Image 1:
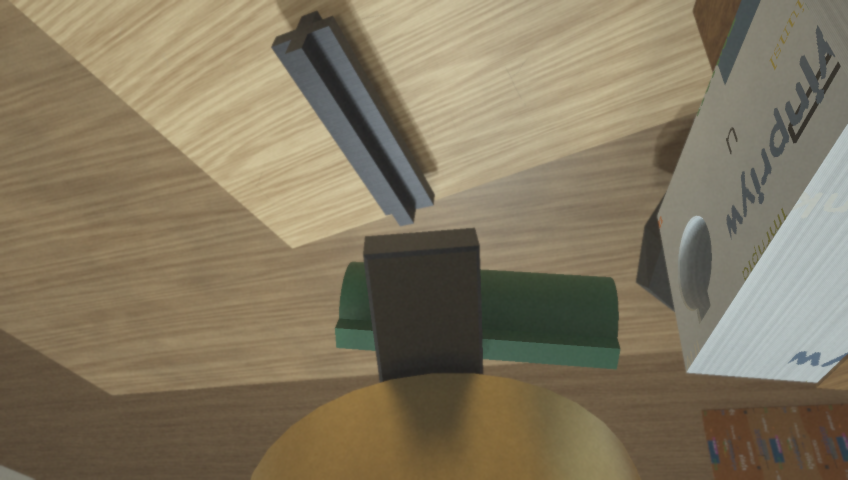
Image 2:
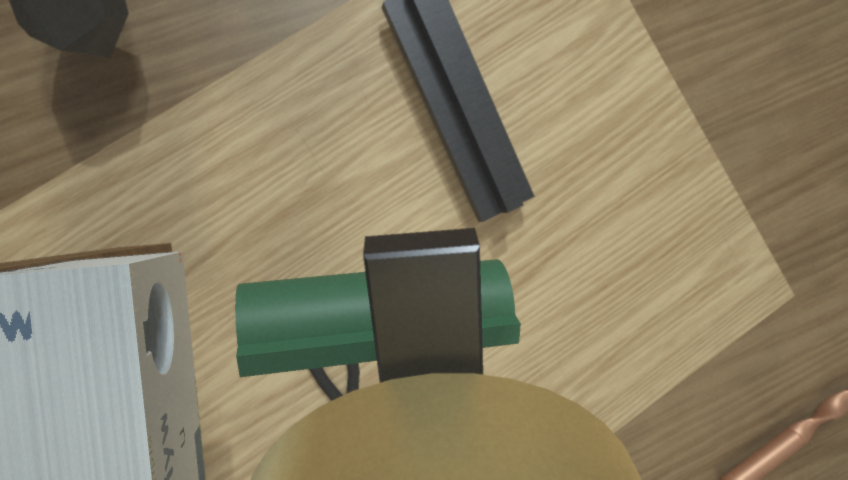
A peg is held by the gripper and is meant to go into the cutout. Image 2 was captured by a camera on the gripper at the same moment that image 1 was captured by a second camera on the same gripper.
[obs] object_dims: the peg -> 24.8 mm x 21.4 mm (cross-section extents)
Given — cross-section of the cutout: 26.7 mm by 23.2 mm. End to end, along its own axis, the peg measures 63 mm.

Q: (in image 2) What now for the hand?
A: Roll the peg 24° clockwise, as seen from its tail end. Shift the peg 2.6 mm up in the image and 18.8 mm farther from the camera. Then slide it straight in.
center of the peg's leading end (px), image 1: (608, 322)
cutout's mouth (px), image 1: (693, 263)
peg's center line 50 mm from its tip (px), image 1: (400, 307)
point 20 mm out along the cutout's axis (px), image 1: (612, 258)
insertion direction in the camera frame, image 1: [0.99, 0.06, -0.11]
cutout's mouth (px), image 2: (161, 327)
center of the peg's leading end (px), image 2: (242, 329)
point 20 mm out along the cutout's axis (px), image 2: (242, 318)
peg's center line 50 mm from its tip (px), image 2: (451, 306)
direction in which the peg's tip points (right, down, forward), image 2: [-0.98, 0.09, -0.17]
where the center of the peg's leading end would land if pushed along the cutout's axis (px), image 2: (140, 340)
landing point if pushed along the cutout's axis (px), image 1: (707, 328)
